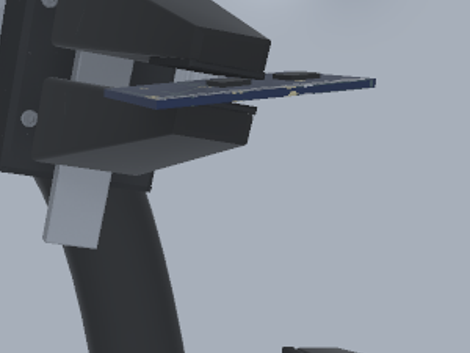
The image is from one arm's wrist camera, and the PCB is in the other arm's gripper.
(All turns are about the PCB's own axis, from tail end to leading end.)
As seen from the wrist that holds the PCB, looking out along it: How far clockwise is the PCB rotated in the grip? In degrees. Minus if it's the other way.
14

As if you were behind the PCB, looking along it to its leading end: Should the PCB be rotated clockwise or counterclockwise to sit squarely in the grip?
Counterclockwise

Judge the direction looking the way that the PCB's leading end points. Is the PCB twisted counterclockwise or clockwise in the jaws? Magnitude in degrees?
Clockwise, 14 degrees

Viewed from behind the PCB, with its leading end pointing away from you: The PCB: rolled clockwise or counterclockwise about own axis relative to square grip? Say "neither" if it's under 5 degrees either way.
Clockwise
